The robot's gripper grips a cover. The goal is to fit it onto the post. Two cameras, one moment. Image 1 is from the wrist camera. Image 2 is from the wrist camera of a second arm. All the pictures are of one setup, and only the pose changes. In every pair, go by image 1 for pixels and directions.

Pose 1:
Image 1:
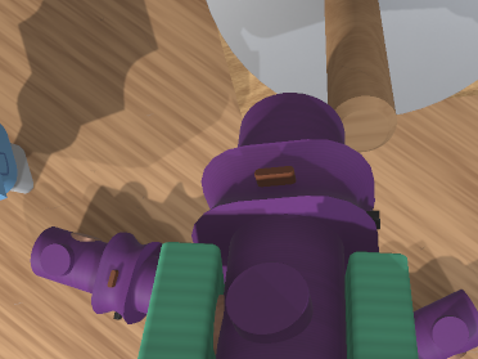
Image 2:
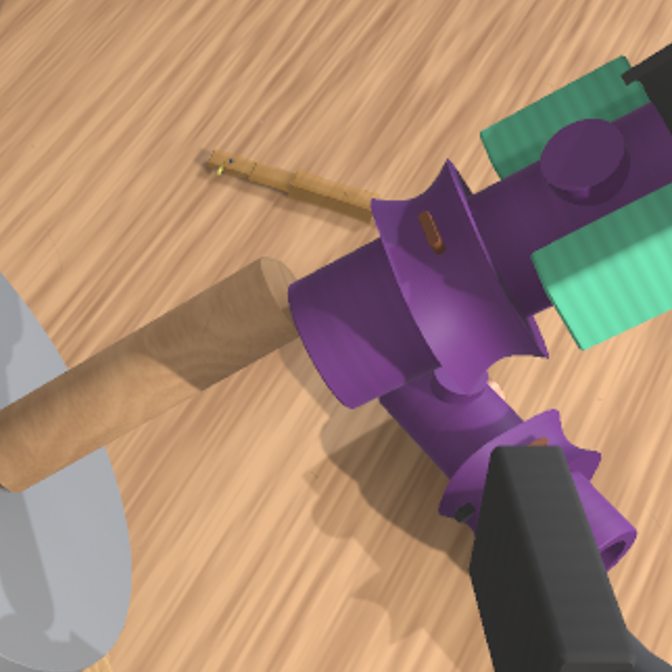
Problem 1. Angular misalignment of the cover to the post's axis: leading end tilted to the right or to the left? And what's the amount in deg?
Right, 1°
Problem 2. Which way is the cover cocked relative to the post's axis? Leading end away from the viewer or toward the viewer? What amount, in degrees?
Toward, 2°
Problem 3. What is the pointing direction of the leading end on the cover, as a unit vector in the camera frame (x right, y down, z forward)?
[0.03, -0.83, 0.55]

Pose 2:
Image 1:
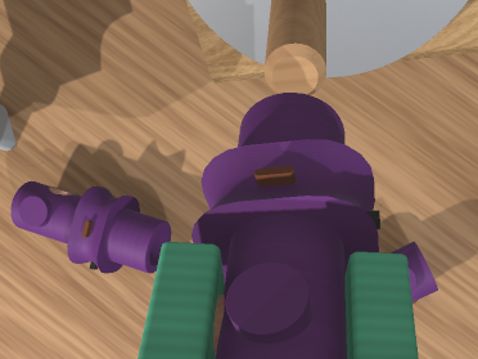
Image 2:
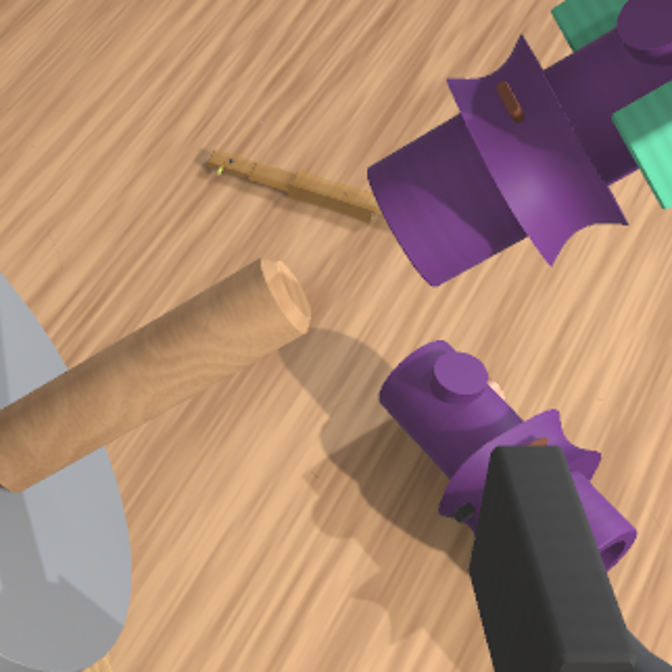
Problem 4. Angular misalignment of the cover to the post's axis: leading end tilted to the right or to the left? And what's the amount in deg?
0°
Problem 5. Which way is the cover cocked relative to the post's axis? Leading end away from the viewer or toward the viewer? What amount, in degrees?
0°
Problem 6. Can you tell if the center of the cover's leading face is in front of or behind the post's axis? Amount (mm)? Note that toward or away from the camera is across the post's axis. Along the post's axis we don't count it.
0.0 mm
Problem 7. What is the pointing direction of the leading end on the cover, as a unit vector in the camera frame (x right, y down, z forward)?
[0.03, -0.83, 0.55]

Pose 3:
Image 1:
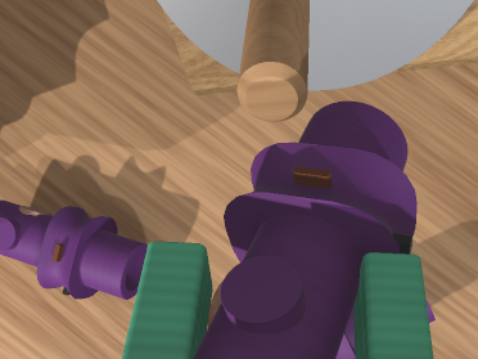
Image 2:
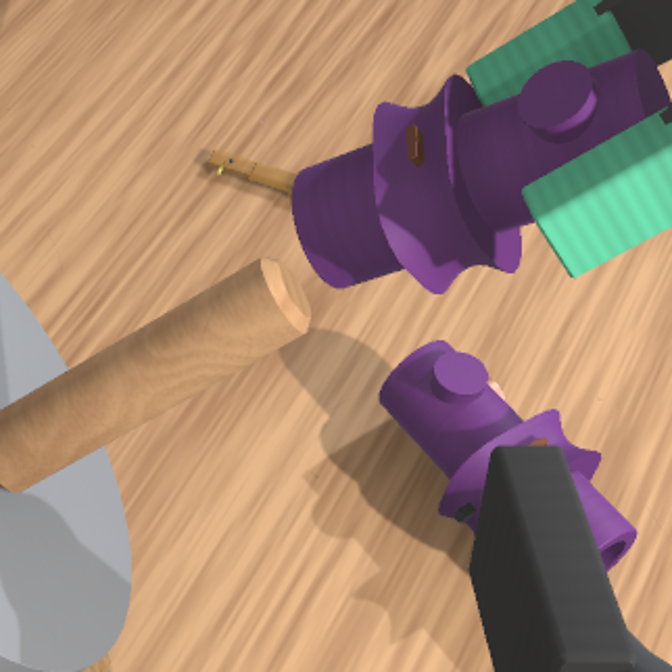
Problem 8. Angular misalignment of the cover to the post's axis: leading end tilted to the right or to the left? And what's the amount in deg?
Right, 18°
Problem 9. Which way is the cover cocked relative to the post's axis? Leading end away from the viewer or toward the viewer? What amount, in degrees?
Away, 2°
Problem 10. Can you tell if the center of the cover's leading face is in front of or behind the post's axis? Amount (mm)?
Behind, 7.6 mm
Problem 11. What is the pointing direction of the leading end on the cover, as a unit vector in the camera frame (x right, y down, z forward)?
[0.33, -0.77, 0.54]

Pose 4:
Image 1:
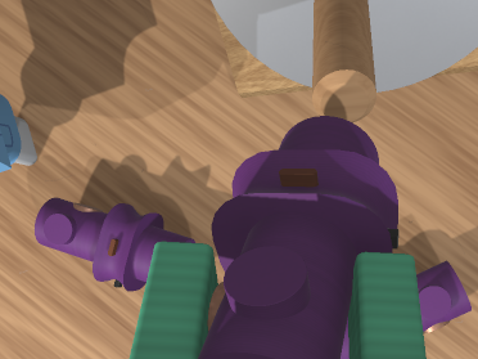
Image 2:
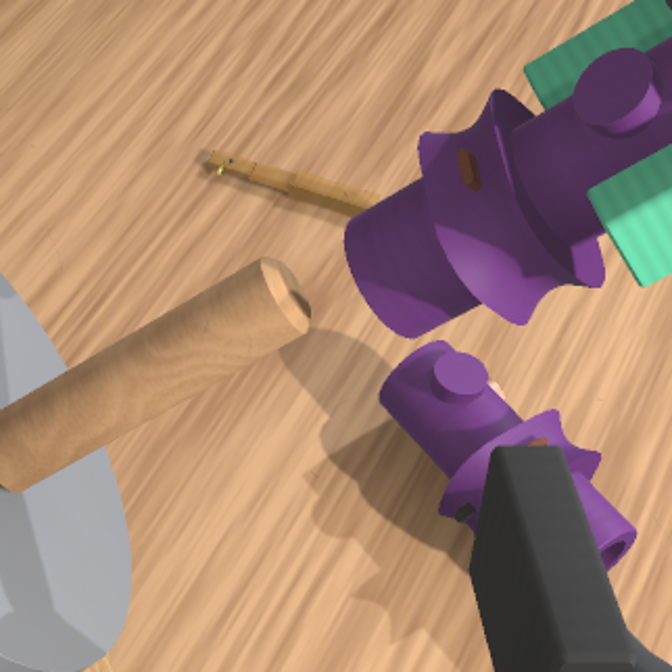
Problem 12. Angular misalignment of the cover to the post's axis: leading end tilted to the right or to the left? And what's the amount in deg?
Right, 9°
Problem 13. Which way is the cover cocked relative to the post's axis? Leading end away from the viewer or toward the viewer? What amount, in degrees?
Away, 10°
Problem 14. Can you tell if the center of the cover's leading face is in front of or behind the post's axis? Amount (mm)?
Behind, 4.4 mm
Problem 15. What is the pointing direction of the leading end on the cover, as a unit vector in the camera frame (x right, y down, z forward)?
[0.21, -0.72, 0.67]

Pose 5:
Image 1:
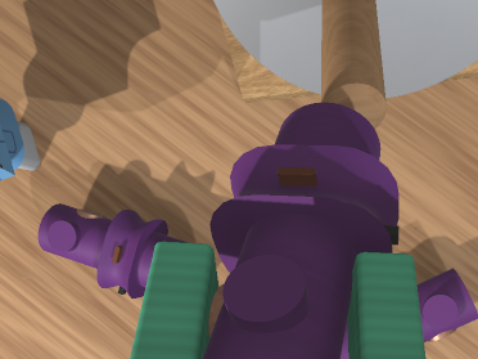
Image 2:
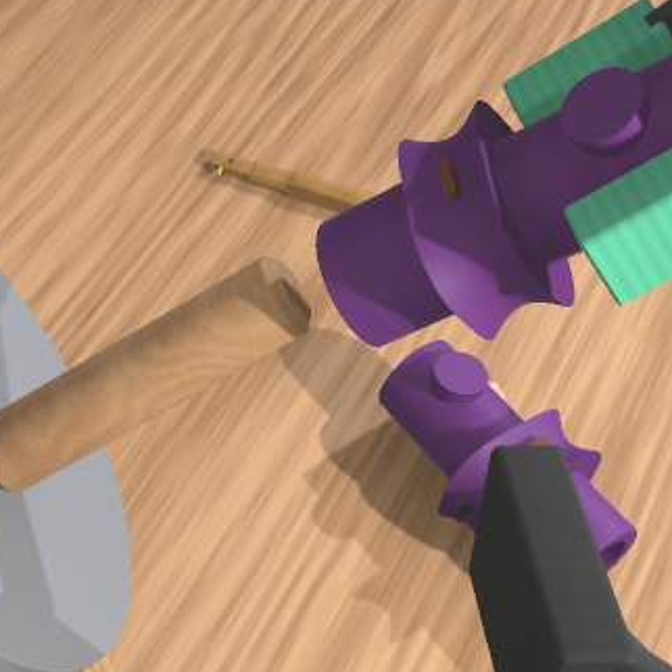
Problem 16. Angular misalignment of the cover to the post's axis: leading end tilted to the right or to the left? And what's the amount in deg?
Right, 10°
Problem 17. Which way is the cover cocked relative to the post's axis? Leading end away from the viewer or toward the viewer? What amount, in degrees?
Away, 5°
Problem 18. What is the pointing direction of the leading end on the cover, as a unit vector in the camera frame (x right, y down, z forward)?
[0.21, -0.78, 0.59]
